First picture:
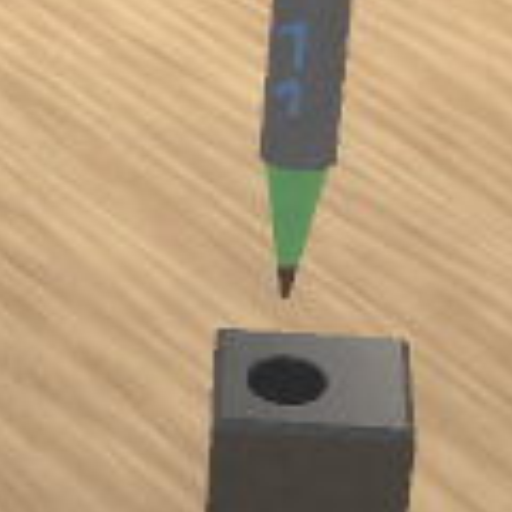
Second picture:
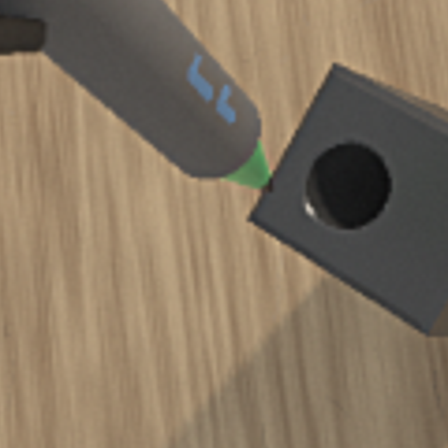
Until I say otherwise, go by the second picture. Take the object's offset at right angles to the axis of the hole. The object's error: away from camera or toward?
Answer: Away from the camera.
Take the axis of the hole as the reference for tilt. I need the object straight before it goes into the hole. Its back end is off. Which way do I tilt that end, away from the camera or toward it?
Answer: Away from the camera.
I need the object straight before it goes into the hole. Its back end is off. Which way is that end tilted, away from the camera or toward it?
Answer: Toward the camera.
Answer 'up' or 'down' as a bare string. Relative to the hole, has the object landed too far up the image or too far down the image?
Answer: down
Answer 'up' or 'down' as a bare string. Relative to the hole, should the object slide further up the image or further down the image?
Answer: up
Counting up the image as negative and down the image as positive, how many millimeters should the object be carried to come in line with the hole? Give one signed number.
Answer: -2.8 mm
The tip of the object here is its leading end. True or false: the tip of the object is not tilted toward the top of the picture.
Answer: True
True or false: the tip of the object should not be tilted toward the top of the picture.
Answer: False
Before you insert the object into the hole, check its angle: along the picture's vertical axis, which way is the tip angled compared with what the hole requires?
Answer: Down
